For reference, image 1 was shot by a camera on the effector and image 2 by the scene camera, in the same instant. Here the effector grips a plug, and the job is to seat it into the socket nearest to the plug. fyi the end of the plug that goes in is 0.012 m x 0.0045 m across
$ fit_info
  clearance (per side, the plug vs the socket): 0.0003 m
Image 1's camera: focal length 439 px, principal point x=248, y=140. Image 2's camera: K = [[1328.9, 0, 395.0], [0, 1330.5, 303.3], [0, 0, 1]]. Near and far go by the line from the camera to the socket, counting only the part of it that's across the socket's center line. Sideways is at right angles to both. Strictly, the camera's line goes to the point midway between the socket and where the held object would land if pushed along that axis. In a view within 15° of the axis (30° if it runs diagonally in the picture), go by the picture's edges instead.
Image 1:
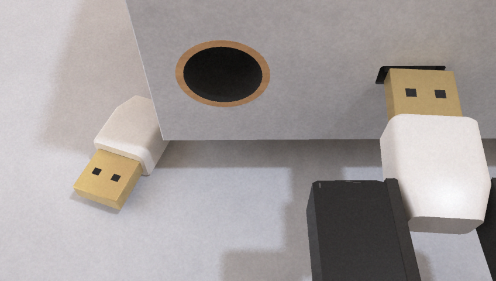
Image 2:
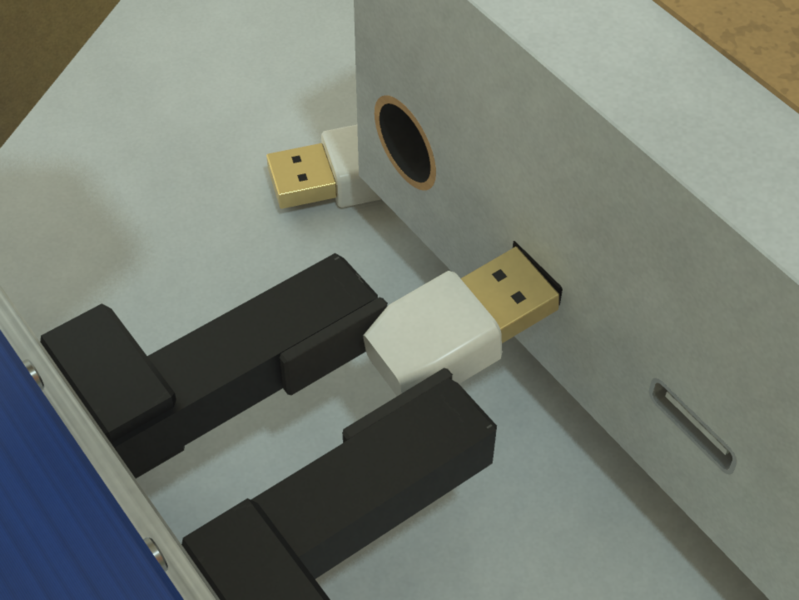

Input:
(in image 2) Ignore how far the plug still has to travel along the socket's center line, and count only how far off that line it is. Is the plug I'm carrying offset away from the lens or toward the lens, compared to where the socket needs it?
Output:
It's offset toward the lens.

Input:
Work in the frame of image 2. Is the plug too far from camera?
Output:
No

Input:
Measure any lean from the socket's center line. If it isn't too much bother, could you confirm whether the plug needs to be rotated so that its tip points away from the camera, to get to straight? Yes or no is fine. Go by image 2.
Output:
Yes

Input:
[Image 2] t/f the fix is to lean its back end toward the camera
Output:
true

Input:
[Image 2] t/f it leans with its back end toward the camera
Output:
false

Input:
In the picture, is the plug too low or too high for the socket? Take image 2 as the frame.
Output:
It's too low in the picture.

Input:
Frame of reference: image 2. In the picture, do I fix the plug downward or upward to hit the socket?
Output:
Fix it upward in the picture.

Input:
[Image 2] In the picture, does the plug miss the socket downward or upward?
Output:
It misses downward in the picture.
